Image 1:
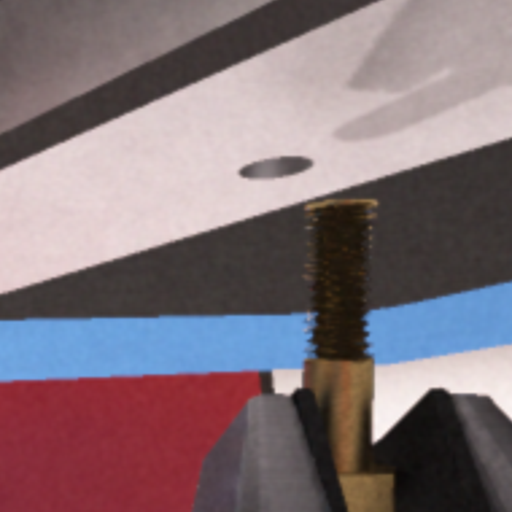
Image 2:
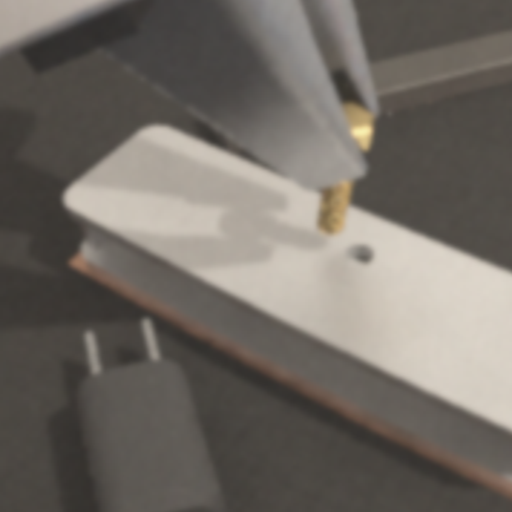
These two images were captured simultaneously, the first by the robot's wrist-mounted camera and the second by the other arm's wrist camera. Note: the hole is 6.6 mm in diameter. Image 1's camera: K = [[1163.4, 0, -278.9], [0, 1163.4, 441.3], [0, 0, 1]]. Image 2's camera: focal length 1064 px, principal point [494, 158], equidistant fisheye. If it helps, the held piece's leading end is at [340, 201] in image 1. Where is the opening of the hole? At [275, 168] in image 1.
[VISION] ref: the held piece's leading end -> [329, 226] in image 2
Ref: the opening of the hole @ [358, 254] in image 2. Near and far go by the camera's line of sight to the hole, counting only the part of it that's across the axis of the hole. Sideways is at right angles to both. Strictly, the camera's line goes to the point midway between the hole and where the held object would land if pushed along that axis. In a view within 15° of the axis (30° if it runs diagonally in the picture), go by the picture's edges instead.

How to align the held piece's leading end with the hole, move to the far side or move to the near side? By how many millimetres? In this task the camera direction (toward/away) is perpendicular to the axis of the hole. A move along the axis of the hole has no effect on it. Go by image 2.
Near side, 4 mm
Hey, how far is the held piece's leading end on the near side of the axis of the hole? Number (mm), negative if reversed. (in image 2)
-4
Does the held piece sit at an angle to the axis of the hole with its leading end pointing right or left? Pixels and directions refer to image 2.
Left
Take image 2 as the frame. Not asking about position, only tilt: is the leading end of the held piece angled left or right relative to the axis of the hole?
Left
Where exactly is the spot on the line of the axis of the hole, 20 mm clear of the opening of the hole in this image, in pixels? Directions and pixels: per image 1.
[285, 375]
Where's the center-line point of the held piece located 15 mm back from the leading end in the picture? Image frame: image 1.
[338, 368]
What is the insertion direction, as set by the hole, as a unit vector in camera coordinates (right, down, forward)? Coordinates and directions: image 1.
[0.00, -0.99, 0.10]
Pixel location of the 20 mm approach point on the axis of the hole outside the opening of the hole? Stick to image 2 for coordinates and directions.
[351, 183]
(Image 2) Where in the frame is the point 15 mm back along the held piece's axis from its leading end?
[339, 172]
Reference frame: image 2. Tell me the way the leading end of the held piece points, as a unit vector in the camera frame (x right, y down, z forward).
[-0.22, 0.77, 0.60]
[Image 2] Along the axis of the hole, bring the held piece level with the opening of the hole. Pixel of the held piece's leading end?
[332, 244]
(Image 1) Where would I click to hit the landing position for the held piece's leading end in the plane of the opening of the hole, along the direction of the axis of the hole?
[337, 145]
